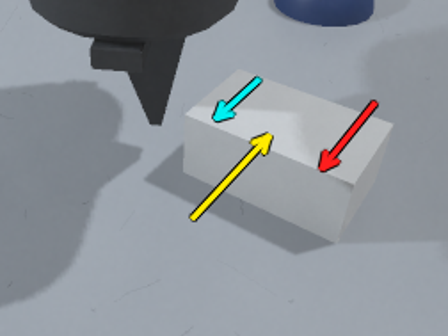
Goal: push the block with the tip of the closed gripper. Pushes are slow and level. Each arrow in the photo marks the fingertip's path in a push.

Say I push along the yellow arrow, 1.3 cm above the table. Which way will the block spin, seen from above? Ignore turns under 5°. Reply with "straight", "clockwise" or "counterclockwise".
clockwise
